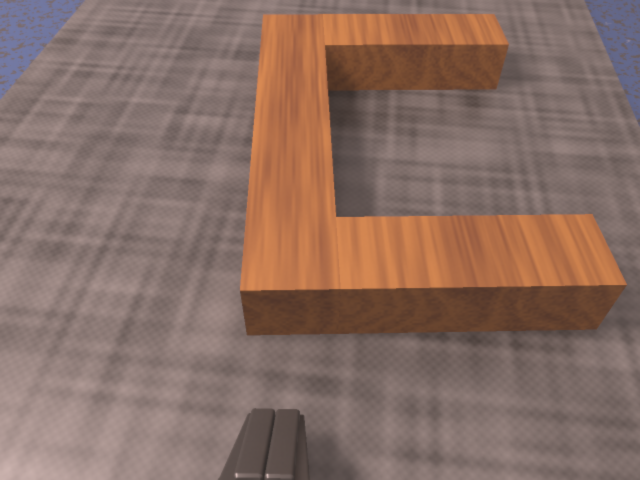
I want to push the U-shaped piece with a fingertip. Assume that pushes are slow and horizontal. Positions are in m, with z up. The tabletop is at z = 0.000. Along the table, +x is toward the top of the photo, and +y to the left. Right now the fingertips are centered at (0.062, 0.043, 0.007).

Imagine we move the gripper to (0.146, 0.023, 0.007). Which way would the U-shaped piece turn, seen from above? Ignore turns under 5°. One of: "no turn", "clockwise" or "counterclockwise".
no turn
